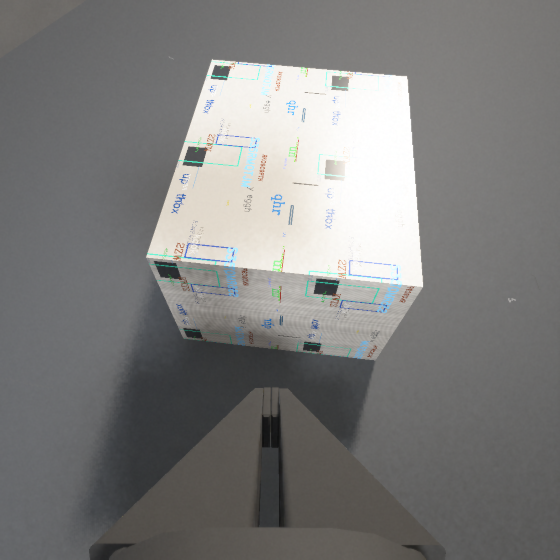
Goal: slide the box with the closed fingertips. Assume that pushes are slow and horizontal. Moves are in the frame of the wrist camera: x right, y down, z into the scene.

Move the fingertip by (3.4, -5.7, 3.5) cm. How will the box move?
It slides, and turns counterclockwise by about 20° (seen from above).

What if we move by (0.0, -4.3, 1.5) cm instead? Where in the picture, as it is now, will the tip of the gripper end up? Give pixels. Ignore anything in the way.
(272, 262)

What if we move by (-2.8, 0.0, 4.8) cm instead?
(207, 368)
